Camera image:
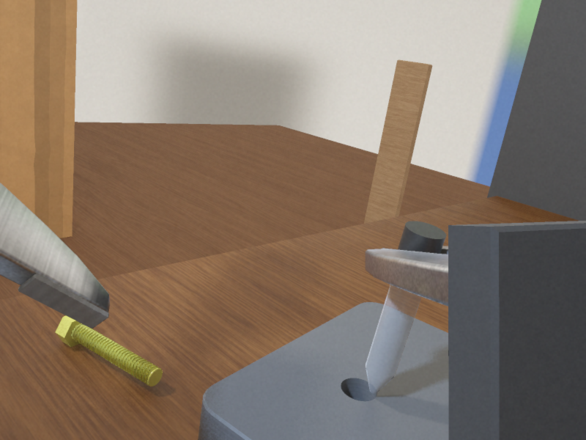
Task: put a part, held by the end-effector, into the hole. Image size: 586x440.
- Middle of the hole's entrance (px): (359, 389)
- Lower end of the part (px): (373, 391)
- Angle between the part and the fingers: 66 deg
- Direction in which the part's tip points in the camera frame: [-0.20, 0.91, 0.38]
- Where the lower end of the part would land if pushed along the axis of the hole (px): (371, 397)
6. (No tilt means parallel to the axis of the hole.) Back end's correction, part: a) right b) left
b
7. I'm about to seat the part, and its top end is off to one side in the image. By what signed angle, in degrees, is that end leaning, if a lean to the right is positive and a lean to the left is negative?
4°
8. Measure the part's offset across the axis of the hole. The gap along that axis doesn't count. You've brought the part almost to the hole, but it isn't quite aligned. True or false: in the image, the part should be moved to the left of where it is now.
True
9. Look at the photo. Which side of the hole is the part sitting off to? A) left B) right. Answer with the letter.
B
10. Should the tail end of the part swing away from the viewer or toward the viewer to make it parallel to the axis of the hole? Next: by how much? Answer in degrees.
Away, 4 deg
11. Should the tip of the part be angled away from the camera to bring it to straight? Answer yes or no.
no
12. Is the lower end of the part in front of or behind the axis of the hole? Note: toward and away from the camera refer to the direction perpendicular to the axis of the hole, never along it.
In front
